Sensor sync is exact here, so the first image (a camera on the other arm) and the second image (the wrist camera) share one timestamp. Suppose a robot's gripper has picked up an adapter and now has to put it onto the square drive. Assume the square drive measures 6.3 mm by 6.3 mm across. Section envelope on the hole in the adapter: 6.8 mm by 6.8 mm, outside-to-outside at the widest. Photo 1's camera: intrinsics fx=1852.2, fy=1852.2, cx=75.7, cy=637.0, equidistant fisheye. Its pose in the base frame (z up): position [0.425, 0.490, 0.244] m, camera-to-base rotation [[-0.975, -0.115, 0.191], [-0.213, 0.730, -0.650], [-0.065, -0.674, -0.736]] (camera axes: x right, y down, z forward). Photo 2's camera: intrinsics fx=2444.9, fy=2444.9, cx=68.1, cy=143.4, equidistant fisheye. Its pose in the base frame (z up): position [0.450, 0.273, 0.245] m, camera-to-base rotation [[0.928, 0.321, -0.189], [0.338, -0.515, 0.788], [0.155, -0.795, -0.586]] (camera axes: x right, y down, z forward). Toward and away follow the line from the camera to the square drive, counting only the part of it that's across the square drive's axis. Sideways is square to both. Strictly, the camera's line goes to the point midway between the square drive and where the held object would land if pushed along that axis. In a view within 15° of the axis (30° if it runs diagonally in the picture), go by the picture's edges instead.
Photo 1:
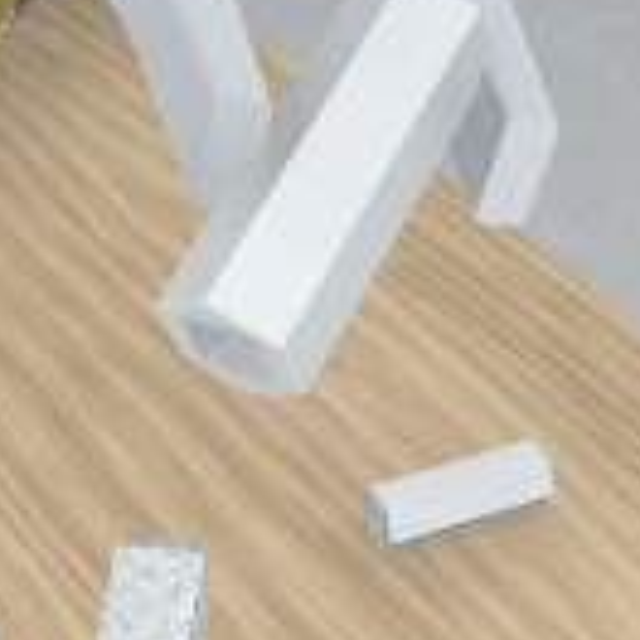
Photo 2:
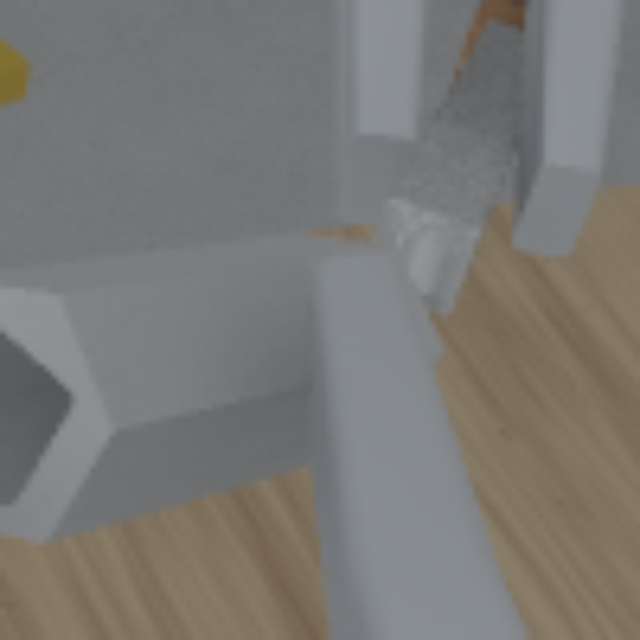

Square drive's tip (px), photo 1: [167, 550]
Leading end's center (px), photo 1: [229, 351]
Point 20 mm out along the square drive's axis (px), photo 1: [210, 318]
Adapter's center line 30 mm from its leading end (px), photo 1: [402, 62]
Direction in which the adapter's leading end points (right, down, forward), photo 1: [-0.50, 0.84, -0.21]
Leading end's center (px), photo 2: [343, 337]
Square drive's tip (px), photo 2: [415, 263]
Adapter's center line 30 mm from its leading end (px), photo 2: [50, 397]
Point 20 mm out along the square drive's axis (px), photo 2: [365, 366]
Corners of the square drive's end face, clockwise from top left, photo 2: [390, 213], [466, 241], [439, 313], [365, 285]
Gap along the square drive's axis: 17.1 mm
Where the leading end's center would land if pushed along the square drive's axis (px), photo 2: [388, 252]
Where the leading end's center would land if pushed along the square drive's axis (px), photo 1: [194, 552]

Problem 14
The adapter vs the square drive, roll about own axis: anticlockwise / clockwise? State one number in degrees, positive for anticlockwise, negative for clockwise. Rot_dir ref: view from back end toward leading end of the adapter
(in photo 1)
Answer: -11

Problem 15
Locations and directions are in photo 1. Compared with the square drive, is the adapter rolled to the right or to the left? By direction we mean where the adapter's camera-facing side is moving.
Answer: Left

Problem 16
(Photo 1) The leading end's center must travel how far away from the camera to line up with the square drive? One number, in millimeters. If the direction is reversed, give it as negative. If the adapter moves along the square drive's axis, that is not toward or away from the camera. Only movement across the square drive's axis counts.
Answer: 0.4

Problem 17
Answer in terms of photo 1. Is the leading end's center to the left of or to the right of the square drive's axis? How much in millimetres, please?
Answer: Right, 1.9 mm

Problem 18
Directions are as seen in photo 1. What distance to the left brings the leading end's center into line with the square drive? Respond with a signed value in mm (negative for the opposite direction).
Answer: 1.9

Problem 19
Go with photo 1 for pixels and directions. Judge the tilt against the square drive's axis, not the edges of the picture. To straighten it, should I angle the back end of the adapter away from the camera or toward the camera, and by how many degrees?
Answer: Away from the camera, 9 degrees

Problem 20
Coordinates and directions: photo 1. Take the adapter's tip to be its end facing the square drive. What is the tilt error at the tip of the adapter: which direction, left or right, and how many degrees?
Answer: Left, 19°

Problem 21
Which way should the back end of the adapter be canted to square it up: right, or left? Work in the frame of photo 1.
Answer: It should be canted left.

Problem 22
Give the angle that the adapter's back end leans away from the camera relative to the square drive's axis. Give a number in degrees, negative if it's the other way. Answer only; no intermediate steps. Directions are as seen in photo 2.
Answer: -3

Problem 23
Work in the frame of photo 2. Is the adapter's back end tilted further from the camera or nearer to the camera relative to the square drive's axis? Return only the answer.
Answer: Nearer

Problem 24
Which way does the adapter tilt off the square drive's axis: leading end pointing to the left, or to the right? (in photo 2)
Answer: Right

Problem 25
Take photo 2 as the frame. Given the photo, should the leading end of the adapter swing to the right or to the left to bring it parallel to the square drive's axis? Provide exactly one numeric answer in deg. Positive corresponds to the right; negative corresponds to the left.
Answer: -21
